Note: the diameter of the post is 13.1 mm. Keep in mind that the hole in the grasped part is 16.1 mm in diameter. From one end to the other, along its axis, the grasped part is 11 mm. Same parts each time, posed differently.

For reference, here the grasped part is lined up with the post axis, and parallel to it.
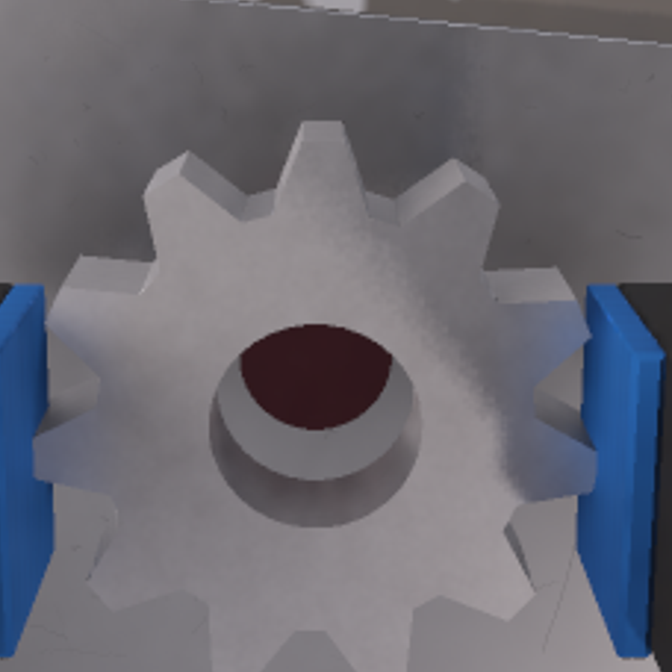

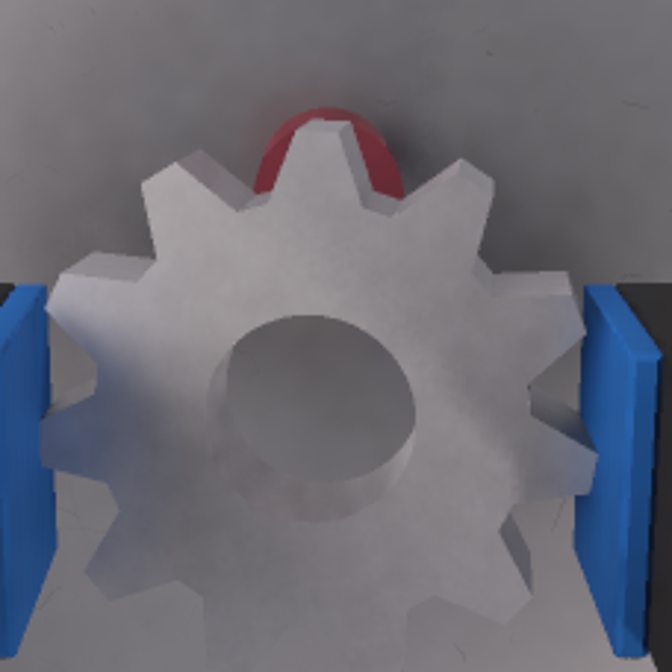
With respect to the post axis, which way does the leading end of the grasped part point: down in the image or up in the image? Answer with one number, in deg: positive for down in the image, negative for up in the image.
0
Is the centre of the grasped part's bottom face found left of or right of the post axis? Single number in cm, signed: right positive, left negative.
-0.05
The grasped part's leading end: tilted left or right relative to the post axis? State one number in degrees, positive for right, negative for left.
6
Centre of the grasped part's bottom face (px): (324, 387)
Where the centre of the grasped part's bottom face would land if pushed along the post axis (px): (323, 353)
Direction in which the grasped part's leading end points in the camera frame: [0.10, -0.20, 0.97]
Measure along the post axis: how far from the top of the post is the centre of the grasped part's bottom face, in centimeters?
Hard to tell when looking along the axis: probably 0.10 to 1.80 cm. A side view would help.

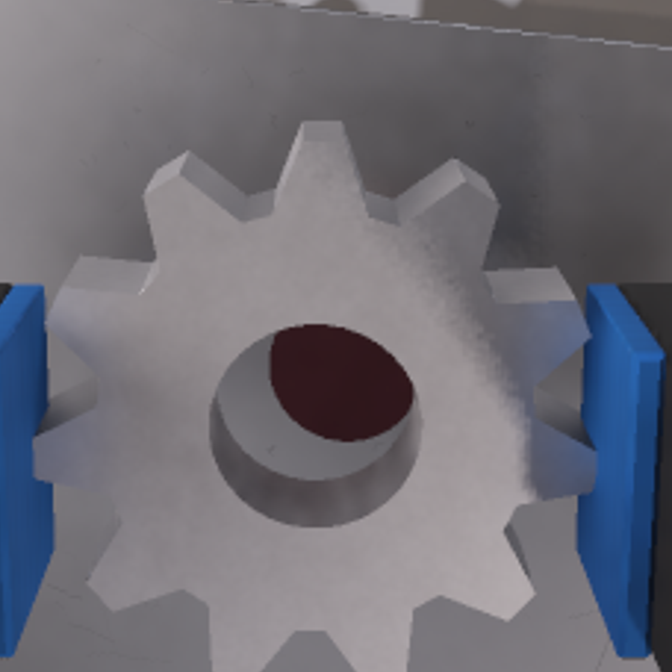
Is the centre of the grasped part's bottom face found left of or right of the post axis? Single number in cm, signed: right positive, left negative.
-0.18
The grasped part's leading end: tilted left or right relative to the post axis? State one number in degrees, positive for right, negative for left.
-6
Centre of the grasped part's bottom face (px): (315, 386)
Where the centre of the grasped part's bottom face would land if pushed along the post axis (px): (323, 365)
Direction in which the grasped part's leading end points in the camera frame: [0.00, -0.26, 0.96]
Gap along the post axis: 0.66 cm

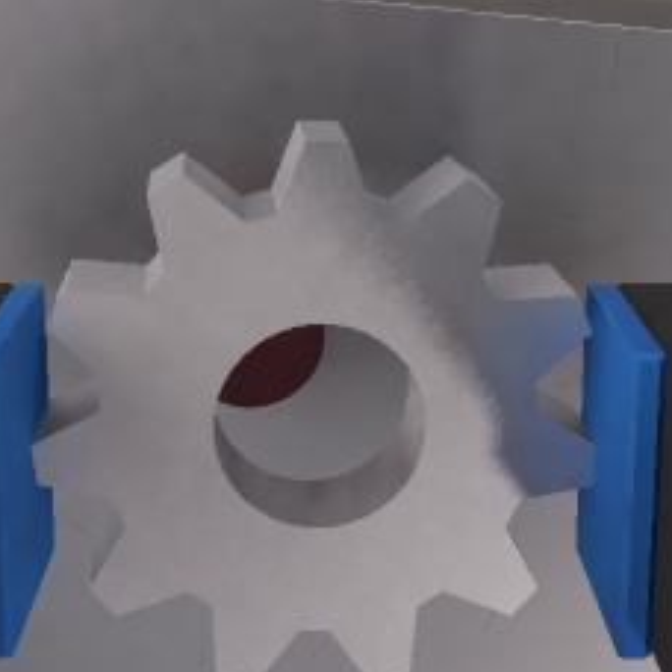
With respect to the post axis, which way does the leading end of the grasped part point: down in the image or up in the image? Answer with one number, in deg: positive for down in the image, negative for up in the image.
0
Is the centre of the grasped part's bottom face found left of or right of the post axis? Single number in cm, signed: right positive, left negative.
0.53
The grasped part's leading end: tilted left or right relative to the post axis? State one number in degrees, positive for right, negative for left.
-4
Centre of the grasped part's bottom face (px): (310, 386)
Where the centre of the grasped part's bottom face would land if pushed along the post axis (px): (310, 354)
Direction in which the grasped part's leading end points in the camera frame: [-0.07, -0.26, 0.96]
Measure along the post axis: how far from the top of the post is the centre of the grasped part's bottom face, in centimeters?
Hard to tell when looking along the axis: probably 0.00 to 1.30 cm. A side view would help.

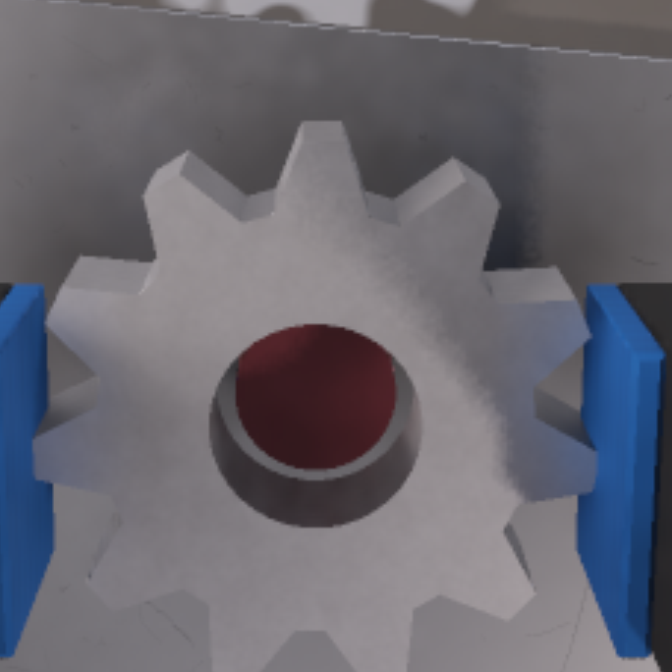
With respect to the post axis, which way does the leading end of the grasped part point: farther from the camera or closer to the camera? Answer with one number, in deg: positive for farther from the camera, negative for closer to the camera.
0
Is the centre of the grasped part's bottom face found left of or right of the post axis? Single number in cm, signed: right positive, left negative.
0.00
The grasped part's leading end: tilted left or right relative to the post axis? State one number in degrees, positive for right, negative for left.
0
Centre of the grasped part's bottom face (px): (315, 386)
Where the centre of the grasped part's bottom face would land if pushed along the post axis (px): (315, 385)
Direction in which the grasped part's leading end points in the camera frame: [0.00, -0.26, 0.96]
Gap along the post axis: 0.02 cm

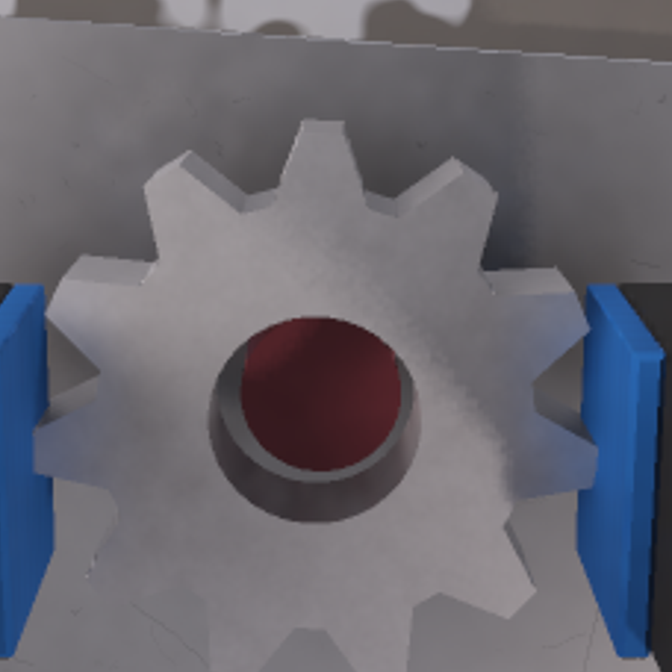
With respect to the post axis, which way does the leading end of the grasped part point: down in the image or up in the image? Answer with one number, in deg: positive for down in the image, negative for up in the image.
0
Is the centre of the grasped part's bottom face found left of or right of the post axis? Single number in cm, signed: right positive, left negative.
-0.04
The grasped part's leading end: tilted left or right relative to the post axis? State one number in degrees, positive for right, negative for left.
0
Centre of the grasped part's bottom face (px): (315, 387)
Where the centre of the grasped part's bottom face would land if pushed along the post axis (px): (315, 386)
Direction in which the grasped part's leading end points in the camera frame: [0.01, -0.22, 0.98]
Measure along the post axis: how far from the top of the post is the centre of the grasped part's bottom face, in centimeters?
Hard to tell when looking along the axis: probably 0.00 to 0.40 cm. A side view would help.

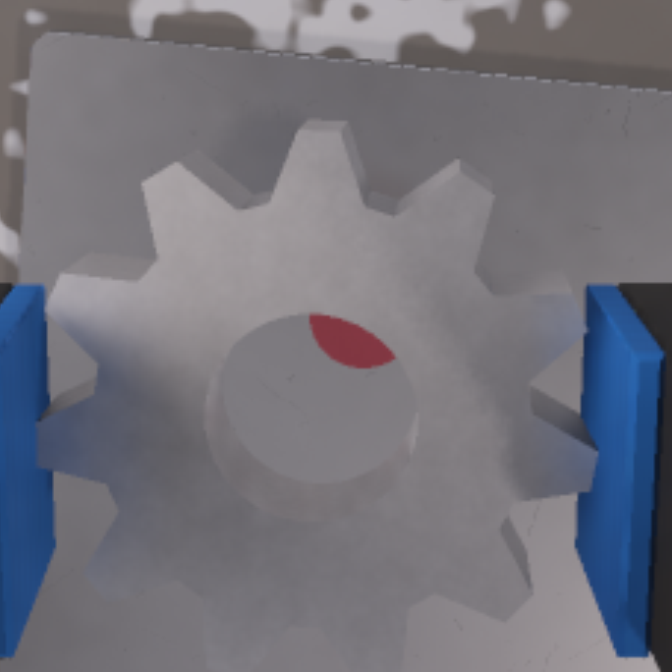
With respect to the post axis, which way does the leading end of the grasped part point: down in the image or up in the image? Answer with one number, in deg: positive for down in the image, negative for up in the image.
5
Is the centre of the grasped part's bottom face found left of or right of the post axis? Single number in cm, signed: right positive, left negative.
-0.54
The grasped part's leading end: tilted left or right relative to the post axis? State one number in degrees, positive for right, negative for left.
4
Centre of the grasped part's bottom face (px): (320, 387)
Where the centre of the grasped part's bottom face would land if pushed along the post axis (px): (319, 212)
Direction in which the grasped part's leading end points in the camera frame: [0.07, -0.20, 0.98]
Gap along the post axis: 6.92 cm

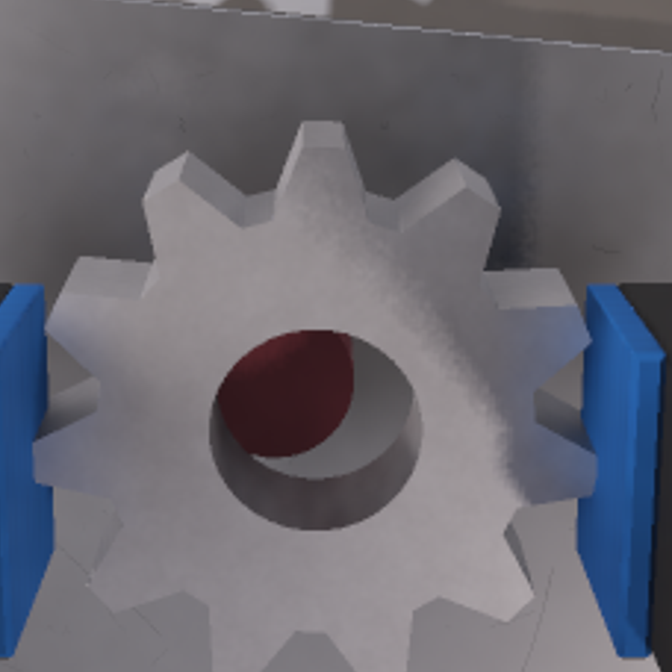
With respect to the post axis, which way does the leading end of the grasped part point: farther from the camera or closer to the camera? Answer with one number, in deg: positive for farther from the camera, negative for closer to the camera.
-2
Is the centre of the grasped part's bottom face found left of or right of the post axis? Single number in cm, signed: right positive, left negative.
0.34
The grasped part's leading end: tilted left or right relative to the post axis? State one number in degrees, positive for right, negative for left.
0
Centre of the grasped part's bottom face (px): (315, 385)
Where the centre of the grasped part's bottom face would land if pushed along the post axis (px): (315, 382)
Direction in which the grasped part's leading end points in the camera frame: [0.00, -0.30, 0.96]
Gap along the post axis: 0.08 cm
